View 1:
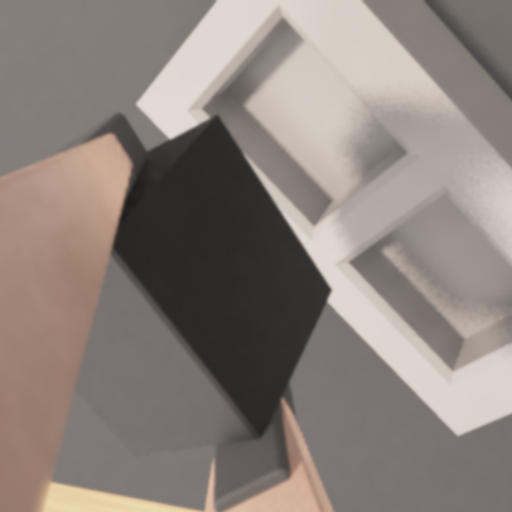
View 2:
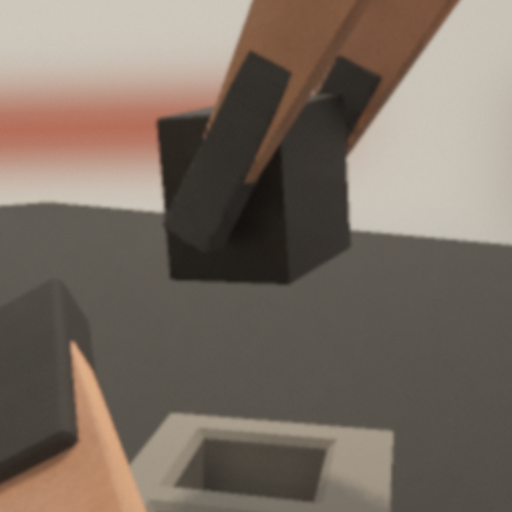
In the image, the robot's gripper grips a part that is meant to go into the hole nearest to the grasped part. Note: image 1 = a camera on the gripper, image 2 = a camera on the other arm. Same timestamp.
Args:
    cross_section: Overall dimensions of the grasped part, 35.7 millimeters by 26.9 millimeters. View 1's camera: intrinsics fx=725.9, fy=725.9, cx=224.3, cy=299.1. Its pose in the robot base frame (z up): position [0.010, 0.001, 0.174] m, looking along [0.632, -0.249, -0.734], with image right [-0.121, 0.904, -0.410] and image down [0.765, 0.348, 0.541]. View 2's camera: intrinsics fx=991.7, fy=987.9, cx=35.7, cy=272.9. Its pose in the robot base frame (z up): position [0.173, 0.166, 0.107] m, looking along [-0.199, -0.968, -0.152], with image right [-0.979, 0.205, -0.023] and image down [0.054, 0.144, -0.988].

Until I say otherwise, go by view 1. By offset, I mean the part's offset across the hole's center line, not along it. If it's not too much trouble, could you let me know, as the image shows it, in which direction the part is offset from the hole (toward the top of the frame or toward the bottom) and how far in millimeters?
Toward the top of the frame, 0.8 mm
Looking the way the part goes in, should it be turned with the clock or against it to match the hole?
Against it
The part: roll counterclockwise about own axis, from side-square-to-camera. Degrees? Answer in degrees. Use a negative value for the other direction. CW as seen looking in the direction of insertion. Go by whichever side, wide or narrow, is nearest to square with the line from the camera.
-25
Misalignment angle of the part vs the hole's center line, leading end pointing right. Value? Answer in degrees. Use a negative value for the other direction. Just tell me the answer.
-1
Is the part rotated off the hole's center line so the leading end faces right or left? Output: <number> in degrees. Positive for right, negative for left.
-1
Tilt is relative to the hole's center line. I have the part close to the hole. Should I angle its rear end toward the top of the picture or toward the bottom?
Top
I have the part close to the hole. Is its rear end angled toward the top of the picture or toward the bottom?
Bottom
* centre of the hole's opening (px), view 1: (296, 133)
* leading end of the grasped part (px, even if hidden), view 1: (218, 228)
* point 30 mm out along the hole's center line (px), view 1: (244, 191)
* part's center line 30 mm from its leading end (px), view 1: (137, 343)
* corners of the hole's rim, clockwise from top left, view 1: (279, 18), (405, 156), (311, 231), (197, 111)
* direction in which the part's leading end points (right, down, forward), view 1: [0.39, -0.62, 0.68]
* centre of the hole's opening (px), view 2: (253, 461)
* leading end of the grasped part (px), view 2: (263, 264)
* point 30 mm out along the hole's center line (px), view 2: (254, 333)
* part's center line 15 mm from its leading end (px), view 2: (258, 197)
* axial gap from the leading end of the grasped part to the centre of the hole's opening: 45.9 mm
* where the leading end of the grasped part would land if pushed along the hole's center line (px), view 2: (260, 463)
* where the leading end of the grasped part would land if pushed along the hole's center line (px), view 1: (305, 131)
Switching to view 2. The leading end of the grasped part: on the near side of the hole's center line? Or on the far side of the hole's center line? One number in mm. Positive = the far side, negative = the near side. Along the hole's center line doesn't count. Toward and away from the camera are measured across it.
-1.2
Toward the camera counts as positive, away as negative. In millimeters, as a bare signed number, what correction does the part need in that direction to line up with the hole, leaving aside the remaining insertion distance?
-1.2
